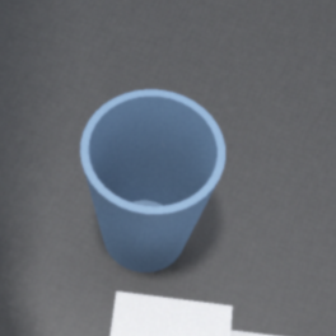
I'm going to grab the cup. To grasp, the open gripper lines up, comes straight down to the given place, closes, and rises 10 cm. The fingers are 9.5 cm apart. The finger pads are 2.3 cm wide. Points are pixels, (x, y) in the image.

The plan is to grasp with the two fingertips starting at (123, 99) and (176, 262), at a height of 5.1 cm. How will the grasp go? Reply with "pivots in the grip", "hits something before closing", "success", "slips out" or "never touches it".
success
